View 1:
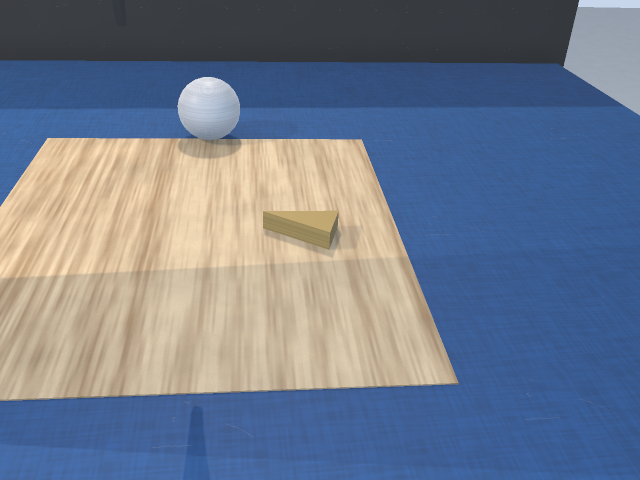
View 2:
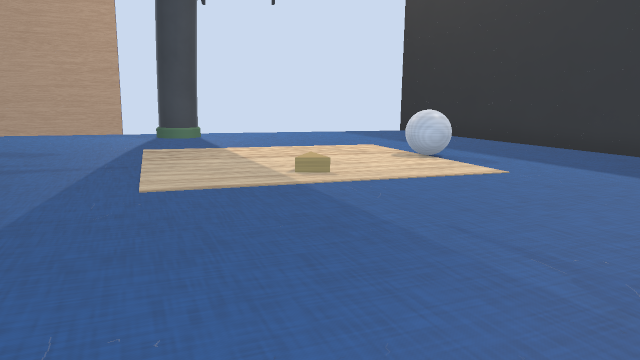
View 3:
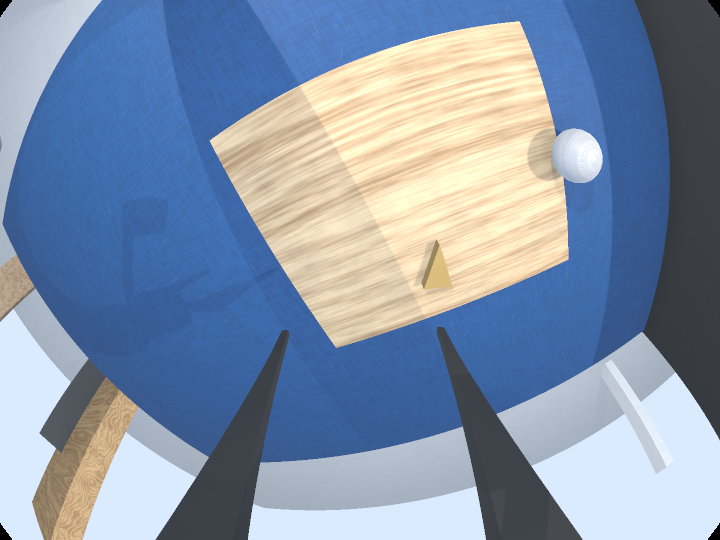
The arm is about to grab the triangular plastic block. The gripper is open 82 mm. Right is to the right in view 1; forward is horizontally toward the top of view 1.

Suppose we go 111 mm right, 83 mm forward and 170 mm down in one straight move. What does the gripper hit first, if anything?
Nothing
